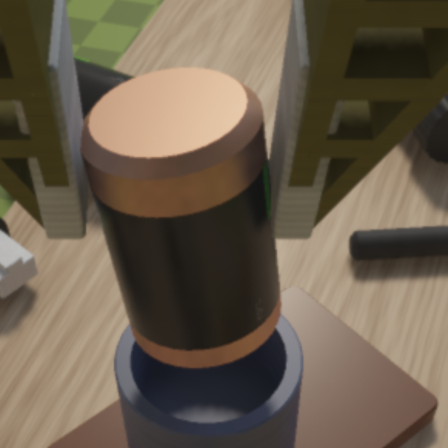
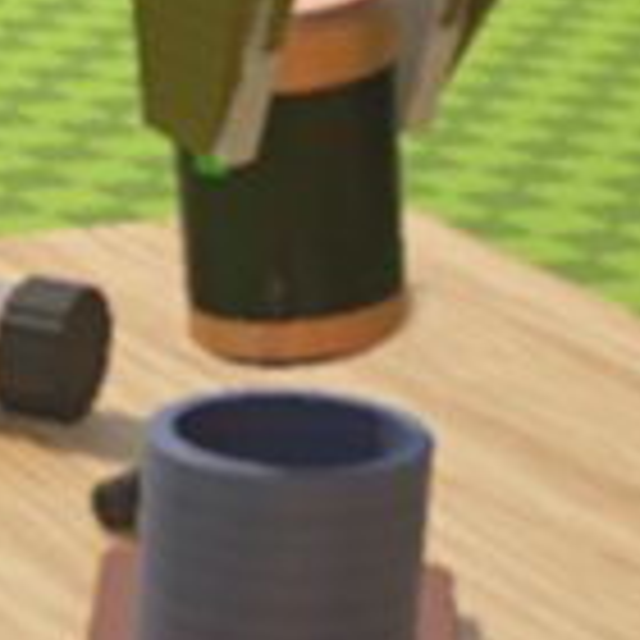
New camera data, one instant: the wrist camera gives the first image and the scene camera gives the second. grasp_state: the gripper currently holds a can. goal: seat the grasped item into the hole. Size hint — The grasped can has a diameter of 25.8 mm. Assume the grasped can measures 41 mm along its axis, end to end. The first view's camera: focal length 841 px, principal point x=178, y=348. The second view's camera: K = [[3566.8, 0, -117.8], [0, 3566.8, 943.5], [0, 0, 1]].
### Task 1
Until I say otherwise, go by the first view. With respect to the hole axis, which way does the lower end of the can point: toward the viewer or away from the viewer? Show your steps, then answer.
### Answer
If it were straight, the can would be seen about 40° from end-on
It's seen about 45° from end-on
Its top leans 45 - 40 = 5° away from the viewer, so its lower end points toward the viewer
So: toward

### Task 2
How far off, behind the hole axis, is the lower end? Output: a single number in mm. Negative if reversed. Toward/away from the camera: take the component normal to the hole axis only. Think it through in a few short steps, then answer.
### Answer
The first view: lower end at x=206, y=318, hole at x=208, y=356
The second view: lower end at x=298, y=338, hole at x=290, y=429
Let g be the gap along the axis, d the offset away from the first view's camera, and s the offset to the right in the first view
s ≈ 0.0 mm
In the first view it looks 6.6 mm out along the axis: 0.61 g + 0.79 d = 6.6
In the second view it looks 10.6 mm out along the axis: 0.95 g + 0.19 d + 0.24 s = 10.6
Solving: g = 11.2 mm, d = -0.3 mm
So: -0.3

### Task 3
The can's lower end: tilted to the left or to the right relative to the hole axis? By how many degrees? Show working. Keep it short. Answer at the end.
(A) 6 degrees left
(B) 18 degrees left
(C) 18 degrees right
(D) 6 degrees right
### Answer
Lower end at x=206, y=318
30 mm back along its center line: x=179, y=174
If it were straight, that would be at x=201, y=182
The difference has a component of 21.8 px to the left
At about 6.95 px/mm, that's 21.8 / 6.95 = 3.1 mm
Its top leans asin(3.1 / 30) = 6° that way, so its lower end points to the right
So: D
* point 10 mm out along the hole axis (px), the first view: x=206, y=321
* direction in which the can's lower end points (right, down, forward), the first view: [0.16, 0.67, 0.72]
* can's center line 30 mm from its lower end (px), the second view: x=282, y=84
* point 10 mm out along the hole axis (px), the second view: x=295, y=347
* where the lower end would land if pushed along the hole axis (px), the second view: x=292, y=430
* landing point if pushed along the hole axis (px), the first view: x=208, y=358
